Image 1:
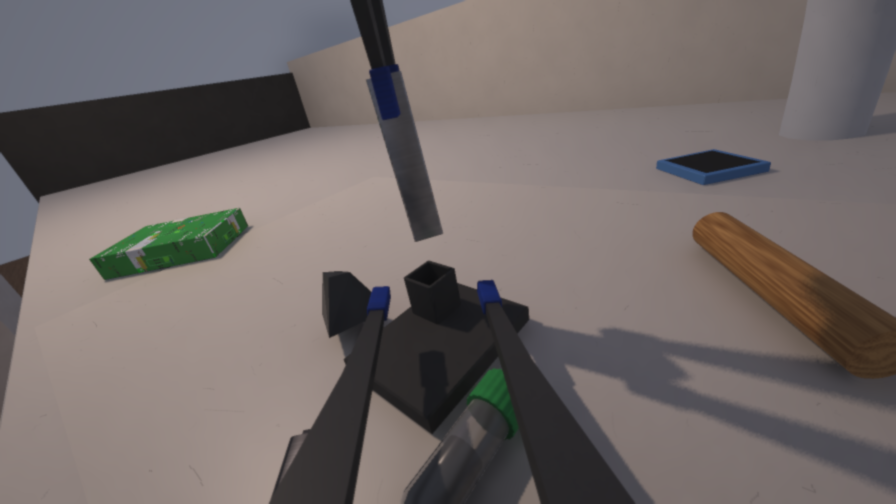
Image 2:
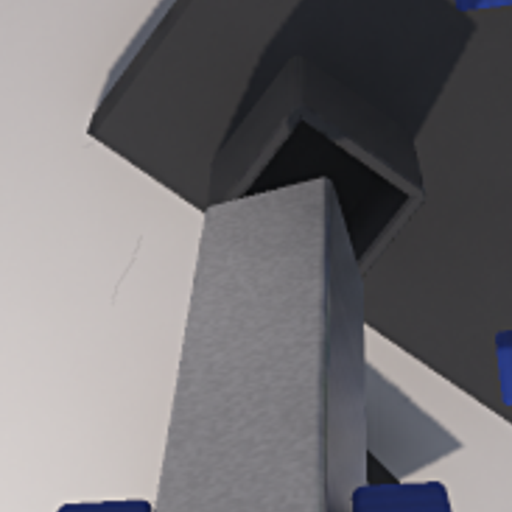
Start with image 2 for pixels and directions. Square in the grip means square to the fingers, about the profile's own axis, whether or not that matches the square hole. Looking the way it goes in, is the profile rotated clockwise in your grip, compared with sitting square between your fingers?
No
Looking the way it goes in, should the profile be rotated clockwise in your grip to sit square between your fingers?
Yes
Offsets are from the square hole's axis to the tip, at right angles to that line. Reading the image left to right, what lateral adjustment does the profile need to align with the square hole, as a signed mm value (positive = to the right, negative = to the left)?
+3.9 mm
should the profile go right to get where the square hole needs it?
yes
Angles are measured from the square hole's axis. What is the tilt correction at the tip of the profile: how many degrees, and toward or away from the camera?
4° away from the camera
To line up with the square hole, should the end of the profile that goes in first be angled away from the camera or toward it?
away
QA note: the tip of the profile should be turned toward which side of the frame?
Left
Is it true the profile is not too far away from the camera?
Yes
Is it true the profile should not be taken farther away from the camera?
No
